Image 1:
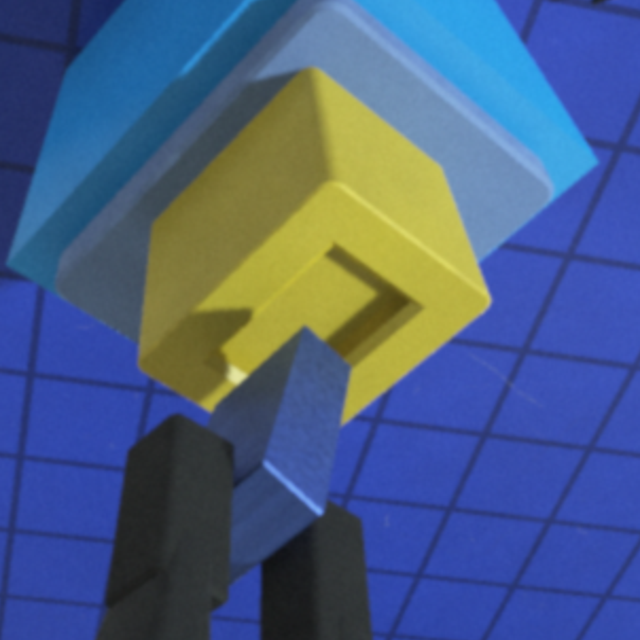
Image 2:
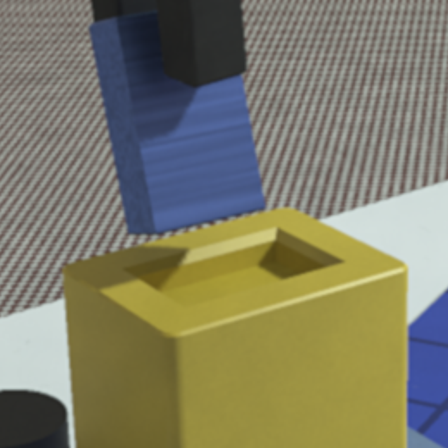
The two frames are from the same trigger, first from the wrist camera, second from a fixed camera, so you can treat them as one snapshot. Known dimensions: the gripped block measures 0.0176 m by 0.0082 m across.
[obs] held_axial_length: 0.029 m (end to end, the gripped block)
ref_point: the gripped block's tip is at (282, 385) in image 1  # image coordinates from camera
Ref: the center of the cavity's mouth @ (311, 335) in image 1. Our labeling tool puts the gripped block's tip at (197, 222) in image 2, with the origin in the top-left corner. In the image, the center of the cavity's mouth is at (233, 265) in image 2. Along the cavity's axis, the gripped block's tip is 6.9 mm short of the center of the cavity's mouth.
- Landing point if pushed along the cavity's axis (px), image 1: (279, 349)
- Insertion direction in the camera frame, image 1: [-0.03, -0.53, 0.85]
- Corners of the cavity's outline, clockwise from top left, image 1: (213, 360), (333, 252), (412, 308), (291, 409)
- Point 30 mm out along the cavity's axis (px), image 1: (333, 518)

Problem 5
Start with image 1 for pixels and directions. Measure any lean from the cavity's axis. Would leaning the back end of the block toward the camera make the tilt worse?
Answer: Yes

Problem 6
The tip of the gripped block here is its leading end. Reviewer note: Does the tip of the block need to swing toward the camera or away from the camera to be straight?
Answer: The tip needs to swing 13.8° toward the camera.
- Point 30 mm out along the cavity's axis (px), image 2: (226, 57)

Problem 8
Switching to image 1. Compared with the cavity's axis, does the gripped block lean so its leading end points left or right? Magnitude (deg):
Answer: 11.3° right

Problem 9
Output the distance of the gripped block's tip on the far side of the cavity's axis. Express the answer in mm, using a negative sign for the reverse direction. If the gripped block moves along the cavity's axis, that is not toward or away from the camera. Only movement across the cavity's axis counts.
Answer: 1.9
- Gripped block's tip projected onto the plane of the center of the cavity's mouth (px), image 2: (199, 269)
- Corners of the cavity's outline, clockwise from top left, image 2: (134, 269), (274, 231), (332, 261), (188, 302)

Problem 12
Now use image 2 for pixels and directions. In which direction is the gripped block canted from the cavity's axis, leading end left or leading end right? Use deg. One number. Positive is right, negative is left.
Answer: 8.3
